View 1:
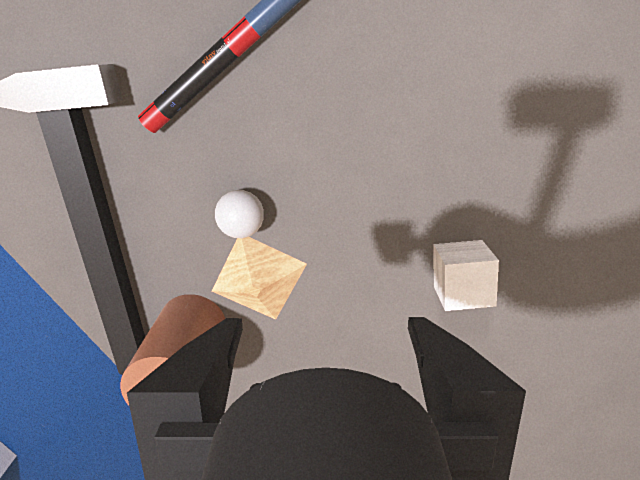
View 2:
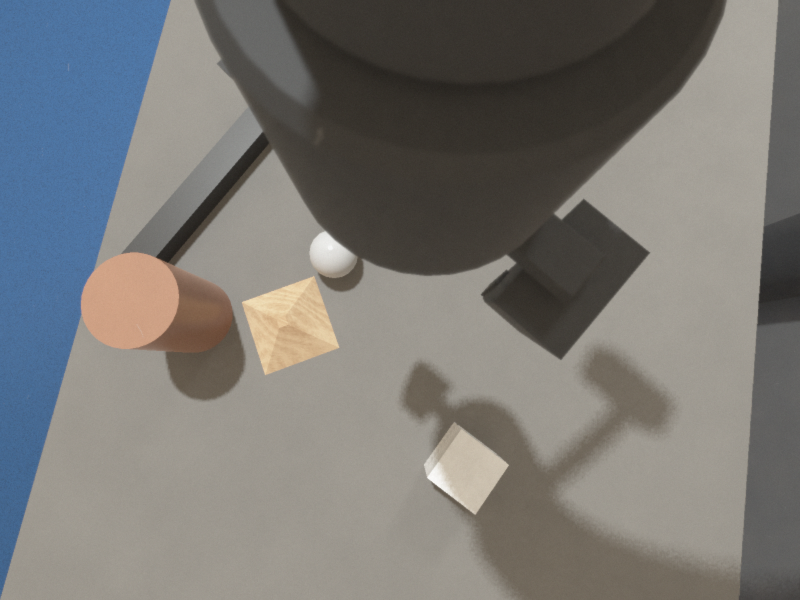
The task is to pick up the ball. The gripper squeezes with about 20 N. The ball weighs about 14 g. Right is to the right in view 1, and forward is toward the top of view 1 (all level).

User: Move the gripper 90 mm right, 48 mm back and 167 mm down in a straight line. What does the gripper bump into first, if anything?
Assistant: The cube
